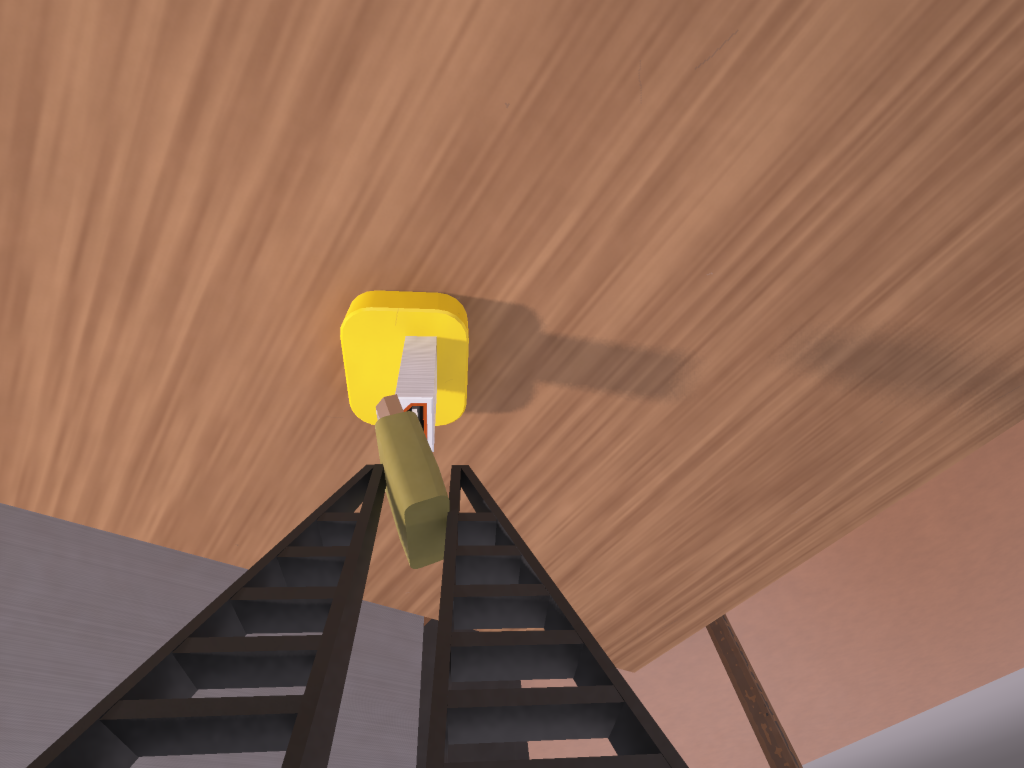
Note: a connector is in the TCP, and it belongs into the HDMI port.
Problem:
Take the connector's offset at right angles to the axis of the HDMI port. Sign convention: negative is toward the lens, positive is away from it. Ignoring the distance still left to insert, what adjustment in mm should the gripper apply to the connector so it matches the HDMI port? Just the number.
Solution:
19.0
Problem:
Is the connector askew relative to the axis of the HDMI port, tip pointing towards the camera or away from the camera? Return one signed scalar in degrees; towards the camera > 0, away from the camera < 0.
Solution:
2
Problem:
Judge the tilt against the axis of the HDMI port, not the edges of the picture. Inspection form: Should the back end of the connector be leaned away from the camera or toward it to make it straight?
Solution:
The back end should be leaned 2° toward the camera.
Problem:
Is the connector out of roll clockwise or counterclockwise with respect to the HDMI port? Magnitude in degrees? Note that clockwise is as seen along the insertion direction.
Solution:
counterclockwise, 2 degrees
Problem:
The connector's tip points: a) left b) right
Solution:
a
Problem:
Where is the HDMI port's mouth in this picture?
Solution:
[415, 426]
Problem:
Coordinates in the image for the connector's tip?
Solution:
[388, 420]
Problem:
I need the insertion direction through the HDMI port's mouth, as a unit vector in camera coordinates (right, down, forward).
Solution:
[-0.11, -0.56, 0.82]
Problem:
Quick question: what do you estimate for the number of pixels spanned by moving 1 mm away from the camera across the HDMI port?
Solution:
2.8
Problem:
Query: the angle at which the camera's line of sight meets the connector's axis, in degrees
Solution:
44 degrees
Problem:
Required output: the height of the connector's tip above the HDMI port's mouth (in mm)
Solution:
22.2 mm
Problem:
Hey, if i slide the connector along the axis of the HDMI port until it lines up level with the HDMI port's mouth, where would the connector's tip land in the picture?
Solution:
[398, 365]
